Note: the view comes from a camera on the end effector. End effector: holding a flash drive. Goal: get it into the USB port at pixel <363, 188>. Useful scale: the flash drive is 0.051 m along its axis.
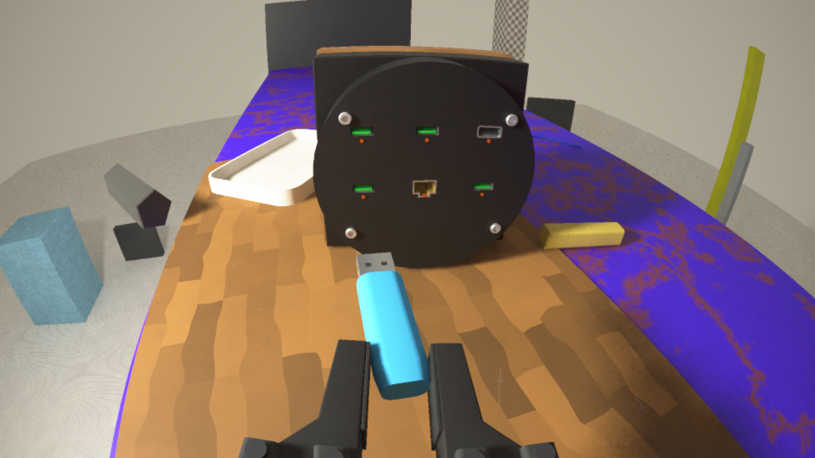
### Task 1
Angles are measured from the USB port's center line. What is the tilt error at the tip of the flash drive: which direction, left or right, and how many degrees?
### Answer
Left, 7°

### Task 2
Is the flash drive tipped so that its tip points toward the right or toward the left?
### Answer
Its tip points toward the left.

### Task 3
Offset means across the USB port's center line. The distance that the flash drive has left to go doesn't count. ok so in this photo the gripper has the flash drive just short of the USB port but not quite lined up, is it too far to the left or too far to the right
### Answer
too far to the right

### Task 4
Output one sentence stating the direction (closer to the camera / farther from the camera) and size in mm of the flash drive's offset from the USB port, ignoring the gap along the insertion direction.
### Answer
The flash drive is 14.0 mm closer to the camera.

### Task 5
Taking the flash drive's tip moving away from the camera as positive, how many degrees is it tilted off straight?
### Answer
-4°

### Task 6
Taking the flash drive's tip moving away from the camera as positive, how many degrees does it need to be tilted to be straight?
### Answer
4°

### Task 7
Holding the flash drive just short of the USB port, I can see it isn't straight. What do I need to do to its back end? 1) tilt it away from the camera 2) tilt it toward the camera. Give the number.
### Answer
2
